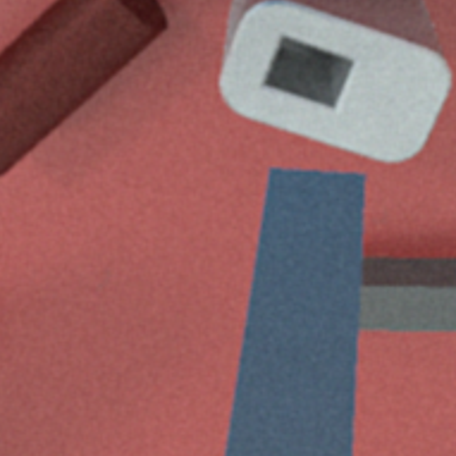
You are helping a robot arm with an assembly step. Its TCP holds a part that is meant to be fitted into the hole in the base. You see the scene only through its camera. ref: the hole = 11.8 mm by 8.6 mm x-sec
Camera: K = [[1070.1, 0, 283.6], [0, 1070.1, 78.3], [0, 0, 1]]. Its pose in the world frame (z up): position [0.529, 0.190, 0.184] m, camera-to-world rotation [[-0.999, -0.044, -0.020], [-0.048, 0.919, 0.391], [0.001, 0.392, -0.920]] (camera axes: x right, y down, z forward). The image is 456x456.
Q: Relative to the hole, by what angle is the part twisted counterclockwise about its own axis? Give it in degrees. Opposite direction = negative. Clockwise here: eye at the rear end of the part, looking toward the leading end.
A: 19.1
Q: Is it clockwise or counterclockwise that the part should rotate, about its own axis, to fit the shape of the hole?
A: clockwise
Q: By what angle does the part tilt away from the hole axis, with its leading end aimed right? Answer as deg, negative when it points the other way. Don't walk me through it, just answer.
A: 6.1
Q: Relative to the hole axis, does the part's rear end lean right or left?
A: left
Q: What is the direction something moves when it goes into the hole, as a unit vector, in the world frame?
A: [0.00, 0.00, -1.00]
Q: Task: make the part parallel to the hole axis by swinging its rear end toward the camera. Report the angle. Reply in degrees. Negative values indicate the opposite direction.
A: 12.9
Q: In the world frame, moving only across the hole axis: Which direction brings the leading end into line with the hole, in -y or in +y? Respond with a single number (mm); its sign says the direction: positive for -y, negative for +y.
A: -0.1
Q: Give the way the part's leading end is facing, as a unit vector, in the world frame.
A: [-0.08, -0.23, -0.97]
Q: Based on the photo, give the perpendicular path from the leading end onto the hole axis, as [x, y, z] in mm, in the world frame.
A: [0.0, 0.1, 0.0]
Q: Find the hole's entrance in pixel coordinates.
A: (309, 74)
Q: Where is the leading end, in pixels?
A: (316, 195)
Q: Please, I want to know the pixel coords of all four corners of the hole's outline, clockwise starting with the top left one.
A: (282, 38), (355, 62), (335, 110), (263, 86)
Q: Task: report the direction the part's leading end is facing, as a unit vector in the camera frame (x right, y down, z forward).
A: [0.09, -0.59, 0.80]
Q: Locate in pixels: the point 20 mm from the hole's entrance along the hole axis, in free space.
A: (312, 131)
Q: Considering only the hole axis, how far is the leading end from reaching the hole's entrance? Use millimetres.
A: 38.0 mm
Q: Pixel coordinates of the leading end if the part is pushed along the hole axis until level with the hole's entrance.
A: (309, 74)
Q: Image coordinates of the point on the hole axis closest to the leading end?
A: (316, 196)
